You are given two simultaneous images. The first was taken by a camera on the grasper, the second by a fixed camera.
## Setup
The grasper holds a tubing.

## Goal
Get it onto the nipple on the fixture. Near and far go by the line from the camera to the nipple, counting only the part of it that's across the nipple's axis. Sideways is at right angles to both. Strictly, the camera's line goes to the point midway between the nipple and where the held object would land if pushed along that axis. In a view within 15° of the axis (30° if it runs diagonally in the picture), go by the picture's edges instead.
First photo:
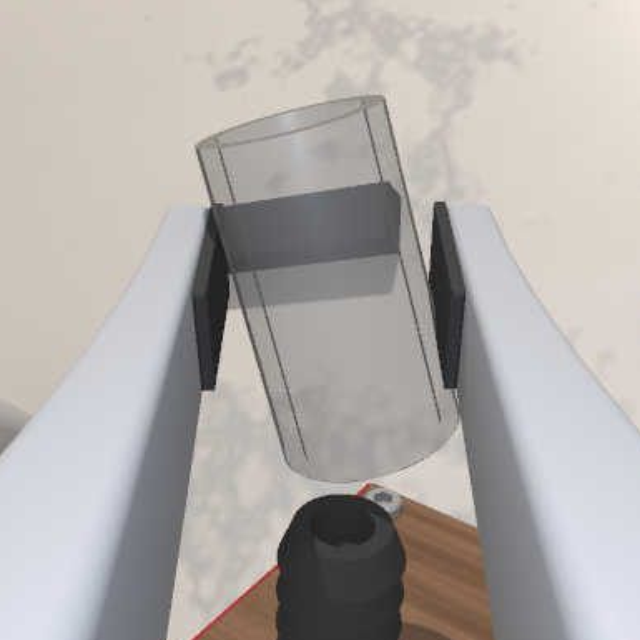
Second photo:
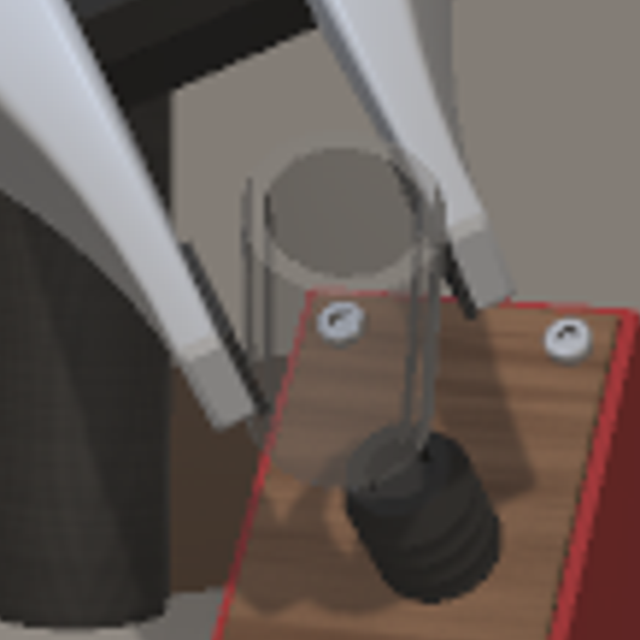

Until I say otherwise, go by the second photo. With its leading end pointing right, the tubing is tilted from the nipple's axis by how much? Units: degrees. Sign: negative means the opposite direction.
-16
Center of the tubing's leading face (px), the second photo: x=339, y=410
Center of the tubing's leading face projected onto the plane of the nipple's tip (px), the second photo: x=372, y=470
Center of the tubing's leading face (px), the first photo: x=371, y=431
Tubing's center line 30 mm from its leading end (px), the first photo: x=310, y=200
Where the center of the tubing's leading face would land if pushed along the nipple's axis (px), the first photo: x=366, y=532
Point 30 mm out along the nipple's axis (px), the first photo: x=352, y=311
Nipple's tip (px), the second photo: x=398, y=468
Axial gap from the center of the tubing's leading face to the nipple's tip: 14.6 mm
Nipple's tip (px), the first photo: x=342, y=525
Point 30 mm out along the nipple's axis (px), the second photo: x=330, y=341
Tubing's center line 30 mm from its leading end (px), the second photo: x=343, y=263
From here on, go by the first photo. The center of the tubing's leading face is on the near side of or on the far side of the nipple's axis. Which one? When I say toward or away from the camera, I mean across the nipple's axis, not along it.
Near side
